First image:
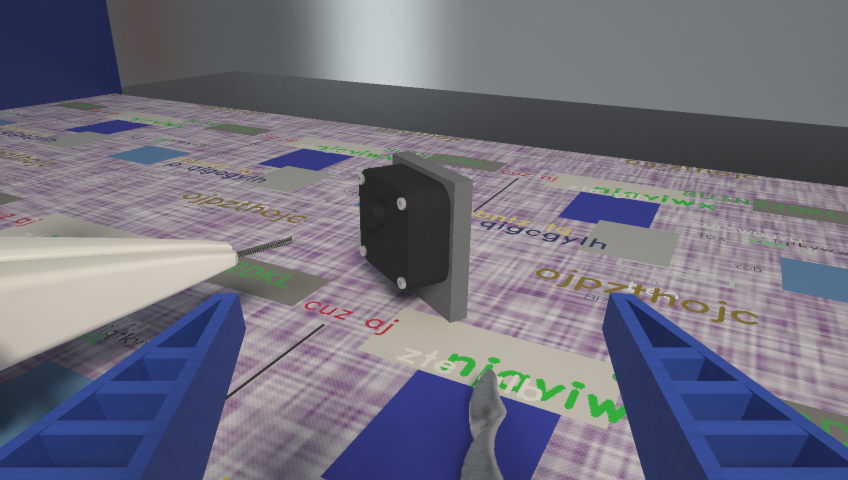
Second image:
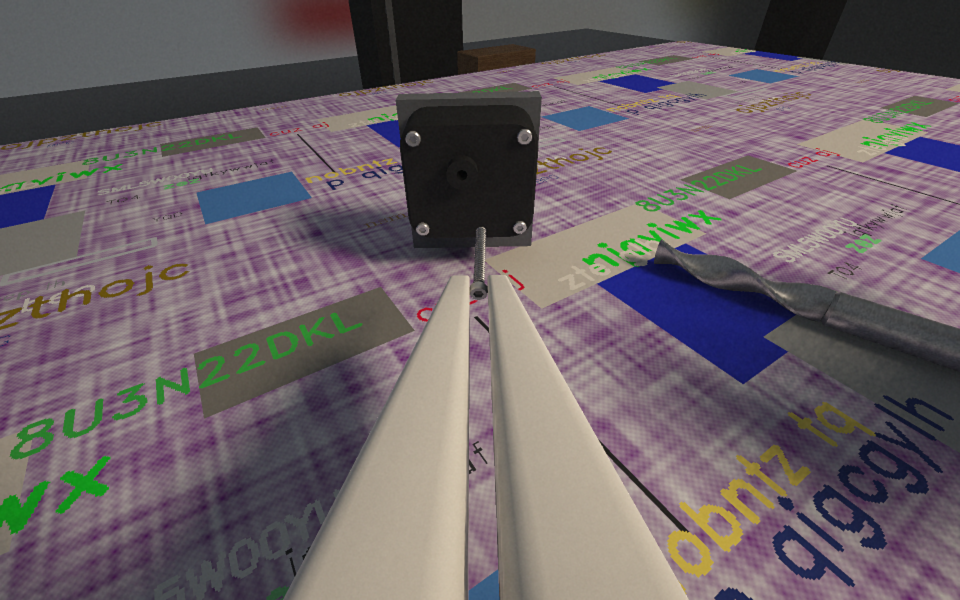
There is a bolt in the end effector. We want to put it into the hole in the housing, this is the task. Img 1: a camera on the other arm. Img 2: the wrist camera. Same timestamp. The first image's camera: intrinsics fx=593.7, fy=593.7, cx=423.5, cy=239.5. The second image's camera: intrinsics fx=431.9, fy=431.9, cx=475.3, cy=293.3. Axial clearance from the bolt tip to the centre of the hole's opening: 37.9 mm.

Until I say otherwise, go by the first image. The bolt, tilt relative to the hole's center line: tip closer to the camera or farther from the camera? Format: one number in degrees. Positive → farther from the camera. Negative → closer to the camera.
-4
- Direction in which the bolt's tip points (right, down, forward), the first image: [0.88, -0.26, 0.40]
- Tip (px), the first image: [292, 239]
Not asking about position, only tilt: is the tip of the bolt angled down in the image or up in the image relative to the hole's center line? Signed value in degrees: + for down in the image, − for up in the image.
-5
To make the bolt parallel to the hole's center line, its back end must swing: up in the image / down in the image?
Up
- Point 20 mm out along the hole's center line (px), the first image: [327, 224]
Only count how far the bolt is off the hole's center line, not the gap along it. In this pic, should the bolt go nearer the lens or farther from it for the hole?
Farther
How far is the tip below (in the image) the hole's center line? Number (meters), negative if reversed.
0.004
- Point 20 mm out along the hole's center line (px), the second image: [460, 199]
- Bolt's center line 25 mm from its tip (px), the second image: [478, 288]
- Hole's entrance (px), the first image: [370, 216]
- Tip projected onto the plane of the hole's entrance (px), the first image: [376, 223]
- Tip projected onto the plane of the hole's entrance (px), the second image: [479, 178]
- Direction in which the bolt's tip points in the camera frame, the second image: [0.03, -0.69, 0.72]
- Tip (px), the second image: [481, 230]
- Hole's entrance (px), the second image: [461, 175]
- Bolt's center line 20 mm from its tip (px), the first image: [243, 253]
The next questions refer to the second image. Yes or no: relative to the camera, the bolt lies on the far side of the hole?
Yes
